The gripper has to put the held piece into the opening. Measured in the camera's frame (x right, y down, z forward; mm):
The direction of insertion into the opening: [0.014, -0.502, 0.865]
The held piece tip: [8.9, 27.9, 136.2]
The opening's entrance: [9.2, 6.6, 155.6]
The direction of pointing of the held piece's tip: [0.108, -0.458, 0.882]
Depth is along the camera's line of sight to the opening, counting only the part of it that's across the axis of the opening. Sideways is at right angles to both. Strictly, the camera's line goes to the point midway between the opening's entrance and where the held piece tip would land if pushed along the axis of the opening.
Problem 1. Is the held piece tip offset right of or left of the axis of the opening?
Left

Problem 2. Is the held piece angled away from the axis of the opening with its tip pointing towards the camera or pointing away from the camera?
Away

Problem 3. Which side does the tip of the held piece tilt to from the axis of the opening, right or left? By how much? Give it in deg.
5° right

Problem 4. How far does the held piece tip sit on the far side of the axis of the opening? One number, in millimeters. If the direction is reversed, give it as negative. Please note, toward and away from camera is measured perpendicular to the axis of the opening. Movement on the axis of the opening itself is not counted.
8.7
